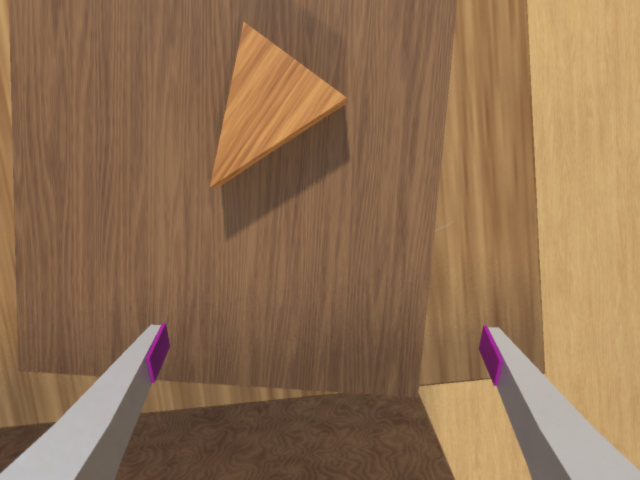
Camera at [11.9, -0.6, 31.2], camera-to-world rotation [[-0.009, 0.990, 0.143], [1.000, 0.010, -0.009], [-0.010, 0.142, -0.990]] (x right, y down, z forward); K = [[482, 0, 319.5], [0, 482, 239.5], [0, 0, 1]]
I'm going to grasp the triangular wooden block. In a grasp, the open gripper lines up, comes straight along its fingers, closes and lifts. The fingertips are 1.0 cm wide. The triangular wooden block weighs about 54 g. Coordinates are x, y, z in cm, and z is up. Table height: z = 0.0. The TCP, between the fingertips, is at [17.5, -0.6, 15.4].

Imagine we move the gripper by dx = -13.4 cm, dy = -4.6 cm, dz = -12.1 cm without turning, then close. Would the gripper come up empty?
Yes
